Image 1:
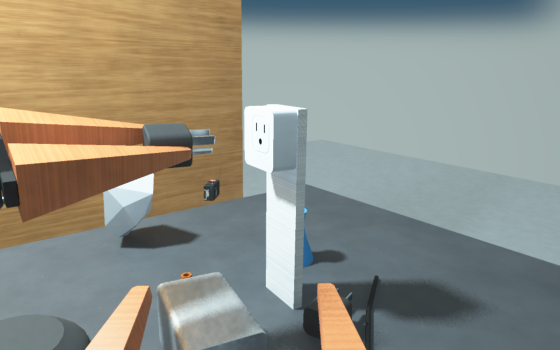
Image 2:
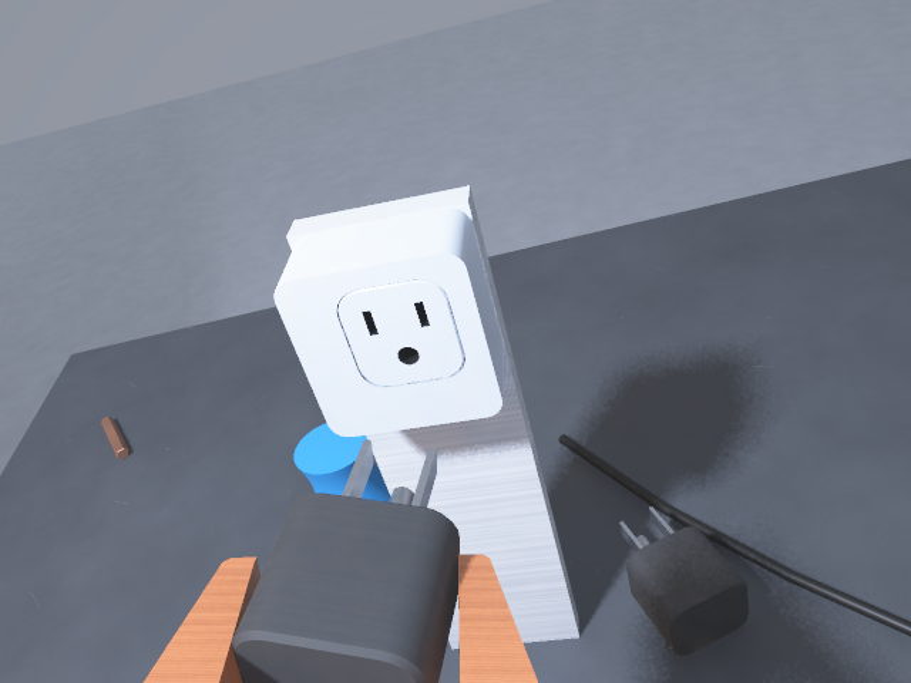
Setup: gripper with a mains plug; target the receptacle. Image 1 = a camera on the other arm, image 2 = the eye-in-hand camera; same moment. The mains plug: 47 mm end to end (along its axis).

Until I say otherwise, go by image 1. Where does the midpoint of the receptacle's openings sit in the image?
[260, 134]

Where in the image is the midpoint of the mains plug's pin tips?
[211, 142]

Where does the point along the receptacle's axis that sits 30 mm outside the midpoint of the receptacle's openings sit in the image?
[226, 136]

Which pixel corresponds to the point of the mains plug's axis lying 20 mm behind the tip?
[184, 144]

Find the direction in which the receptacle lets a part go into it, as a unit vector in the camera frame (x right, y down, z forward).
[0.84, -0.12, 0.53]

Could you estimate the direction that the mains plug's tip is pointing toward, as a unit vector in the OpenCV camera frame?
[0.90, -0.10, 0.42]

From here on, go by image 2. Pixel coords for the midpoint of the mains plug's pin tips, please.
[402, 472]

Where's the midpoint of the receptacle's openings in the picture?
[401, 336]

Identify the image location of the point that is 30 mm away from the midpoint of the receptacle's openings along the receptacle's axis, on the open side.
[385, 419]

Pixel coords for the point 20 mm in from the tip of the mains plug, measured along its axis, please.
[375, 553]

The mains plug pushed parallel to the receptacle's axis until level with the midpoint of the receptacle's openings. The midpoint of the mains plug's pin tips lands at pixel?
[423, 342]

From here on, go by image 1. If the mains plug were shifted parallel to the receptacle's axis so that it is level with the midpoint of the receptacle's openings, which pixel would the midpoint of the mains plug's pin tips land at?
[263, 138]

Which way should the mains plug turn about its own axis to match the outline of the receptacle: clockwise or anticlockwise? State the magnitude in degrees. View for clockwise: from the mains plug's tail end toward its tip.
Anticlockwise, 13.1°

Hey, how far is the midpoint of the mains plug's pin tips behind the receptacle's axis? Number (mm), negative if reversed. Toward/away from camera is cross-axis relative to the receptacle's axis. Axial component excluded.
-4.0

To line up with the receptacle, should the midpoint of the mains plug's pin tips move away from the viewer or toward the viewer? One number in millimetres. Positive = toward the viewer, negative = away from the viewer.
-4.0

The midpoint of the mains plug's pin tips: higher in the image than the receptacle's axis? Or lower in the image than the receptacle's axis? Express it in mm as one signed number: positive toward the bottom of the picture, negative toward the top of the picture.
3.5

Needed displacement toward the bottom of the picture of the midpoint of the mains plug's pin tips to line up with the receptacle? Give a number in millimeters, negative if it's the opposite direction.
-3.5

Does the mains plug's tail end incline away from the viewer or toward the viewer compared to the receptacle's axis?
Away
